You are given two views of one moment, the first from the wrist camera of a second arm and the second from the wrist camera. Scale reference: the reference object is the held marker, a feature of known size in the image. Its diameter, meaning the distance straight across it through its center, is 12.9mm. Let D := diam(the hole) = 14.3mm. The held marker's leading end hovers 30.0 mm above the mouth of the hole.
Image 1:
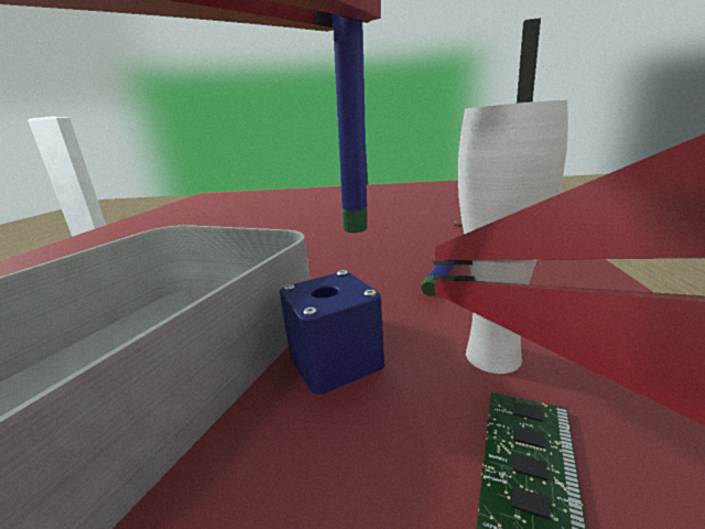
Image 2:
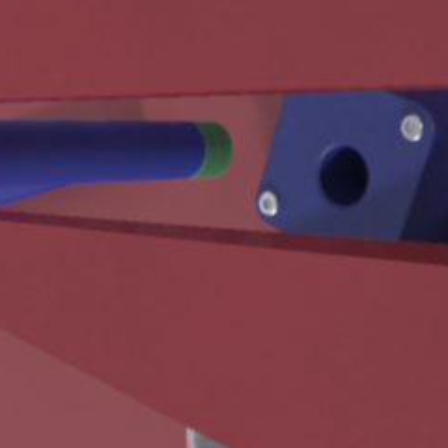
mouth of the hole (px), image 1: [324, 291]
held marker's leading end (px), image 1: [355, 229]
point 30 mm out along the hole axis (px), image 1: [318, 237]
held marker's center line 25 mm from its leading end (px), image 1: [353, 181]
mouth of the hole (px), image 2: [341, 176]
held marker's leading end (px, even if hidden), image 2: [213, 149]
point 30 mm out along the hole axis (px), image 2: [279, 186]
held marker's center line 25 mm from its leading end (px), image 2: [147, 150]
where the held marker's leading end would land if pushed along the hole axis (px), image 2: [278, 142]
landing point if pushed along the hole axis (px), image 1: [359, 282]
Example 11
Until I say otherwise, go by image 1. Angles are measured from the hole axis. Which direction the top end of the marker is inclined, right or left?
It is inclined to the right.
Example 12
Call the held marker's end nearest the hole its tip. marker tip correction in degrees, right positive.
2
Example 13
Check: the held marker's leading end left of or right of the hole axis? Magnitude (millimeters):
19.0 mm right
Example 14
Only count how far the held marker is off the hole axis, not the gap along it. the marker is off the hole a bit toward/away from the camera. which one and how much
away, 7.6 mm
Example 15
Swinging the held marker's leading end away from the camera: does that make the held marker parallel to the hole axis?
no
